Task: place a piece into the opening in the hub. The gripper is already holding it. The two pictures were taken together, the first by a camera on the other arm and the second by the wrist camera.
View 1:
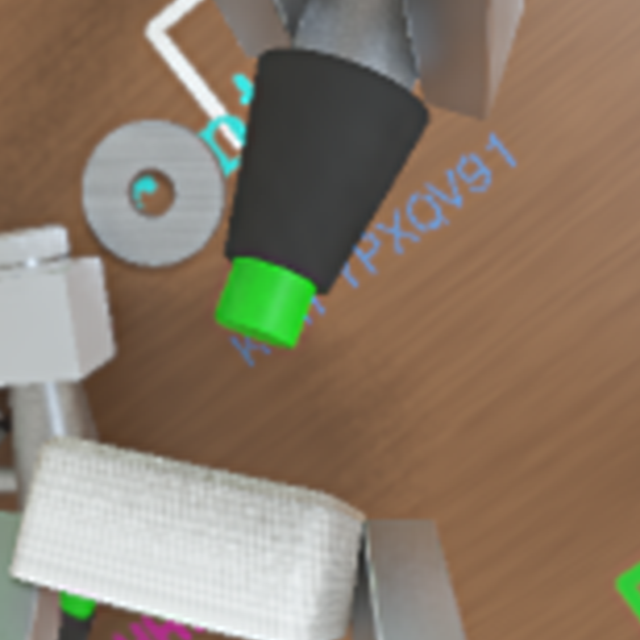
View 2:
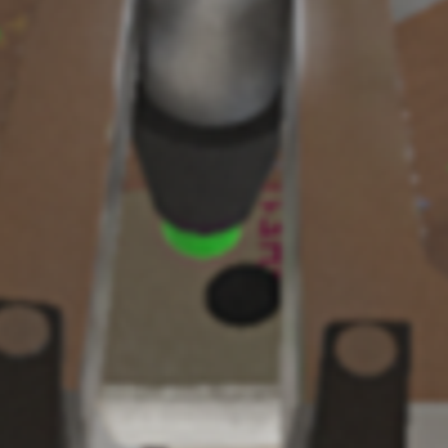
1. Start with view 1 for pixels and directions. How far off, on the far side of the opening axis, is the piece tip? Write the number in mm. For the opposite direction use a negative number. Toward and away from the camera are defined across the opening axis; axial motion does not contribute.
1
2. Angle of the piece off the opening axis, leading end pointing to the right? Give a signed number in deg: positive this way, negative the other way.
-8
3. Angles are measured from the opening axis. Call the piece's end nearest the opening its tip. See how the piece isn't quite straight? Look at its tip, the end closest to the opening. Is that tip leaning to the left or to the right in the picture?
Left
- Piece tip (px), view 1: (253,333)
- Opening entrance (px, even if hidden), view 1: (253,484)
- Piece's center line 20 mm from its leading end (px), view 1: (311,178)
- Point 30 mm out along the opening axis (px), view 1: (308,236)
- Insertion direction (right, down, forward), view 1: [-0.23, 0.95, -0.23]
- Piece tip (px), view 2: (201,227)
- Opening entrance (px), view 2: (243,294)
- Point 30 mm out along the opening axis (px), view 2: (222,169)
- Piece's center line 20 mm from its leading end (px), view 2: (207,135)
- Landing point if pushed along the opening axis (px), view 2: (215,295)
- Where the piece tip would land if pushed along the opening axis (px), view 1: (220,476)
